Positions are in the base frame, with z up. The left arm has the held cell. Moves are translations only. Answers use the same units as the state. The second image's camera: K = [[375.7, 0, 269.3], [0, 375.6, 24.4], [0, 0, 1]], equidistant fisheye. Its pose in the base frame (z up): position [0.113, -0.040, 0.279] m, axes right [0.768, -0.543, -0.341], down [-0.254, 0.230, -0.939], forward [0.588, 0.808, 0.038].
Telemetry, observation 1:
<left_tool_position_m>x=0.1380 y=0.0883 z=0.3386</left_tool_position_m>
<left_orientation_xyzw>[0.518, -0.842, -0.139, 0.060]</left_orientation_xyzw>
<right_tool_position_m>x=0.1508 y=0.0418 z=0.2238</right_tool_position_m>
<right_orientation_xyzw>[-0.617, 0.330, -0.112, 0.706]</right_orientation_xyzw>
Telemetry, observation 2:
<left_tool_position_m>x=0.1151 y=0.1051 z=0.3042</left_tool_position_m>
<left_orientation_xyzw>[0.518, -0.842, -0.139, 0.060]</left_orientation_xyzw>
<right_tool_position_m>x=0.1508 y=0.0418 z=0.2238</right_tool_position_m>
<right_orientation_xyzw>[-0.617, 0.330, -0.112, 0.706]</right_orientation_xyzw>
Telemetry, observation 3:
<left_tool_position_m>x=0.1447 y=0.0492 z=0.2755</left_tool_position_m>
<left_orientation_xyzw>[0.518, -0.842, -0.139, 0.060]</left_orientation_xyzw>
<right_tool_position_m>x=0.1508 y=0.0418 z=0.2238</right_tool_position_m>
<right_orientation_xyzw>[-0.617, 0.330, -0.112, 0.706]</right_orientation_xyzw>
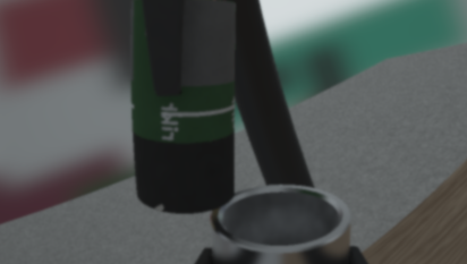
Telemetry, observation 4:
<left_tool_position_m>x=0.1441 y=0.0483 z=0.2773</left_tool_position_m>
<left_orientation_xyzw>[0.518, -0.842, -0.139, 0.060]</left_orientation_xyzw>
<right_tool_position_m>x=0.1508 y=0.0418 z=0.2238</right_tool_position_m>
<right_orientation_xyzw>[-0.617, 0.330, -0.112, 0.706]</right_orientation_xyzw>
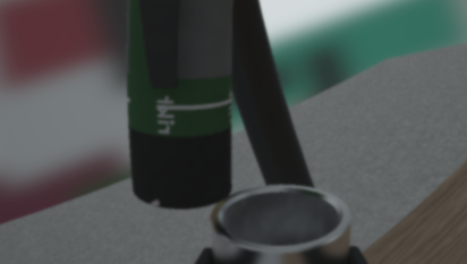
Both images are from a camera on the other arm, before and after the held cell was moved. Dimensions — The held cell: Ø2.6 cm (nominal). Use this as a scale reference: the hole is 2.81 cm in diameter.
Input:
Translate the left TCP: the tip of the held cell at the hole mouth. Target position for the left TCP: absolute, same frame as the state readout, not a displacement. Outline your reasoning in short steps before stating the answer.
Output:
Now at x=0.1441 y=0.0483 z=0.2773
Move by x=0.0149 y=-0.0183 z=-0.0115
x: 0.1441 + 0.0149 = 0.1590
y: 0.0483 - 0.0183 = 0.0300
z: 0.2773 - 0.0115 = 0.2658
So: x=0.1590 y=0.0300 z=0.2658
